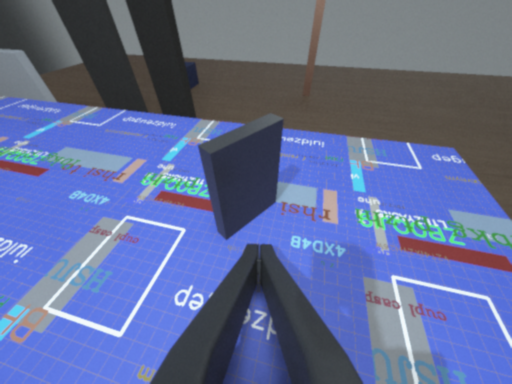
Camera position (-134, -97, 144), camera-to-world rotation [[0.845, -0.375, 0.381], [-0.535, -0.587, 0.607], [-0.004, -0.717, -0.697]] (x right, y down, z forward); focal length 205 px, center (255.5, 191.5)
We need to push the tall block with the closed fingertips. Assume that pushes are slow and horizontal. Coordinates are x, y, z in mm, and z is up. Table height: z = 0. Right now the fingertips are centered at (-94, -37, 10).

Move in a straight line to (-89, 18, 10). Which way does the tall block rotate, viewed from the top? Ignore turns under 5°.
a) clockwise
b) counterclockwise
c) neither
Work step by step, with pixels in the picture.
The push goes from (259, 257) to (229, 205).
In the picture, it goes mostly up.
The center of mass is at (247, 181). Projected to the push's height, it's at (248, 209).
The push's line passes left of the center of mass.
Pushing up, left of the center of mass, turns it clockwise.
Answer: a

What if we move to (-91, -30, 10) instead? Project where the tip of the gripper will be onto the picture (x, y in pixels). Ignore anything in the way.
(256, 247)
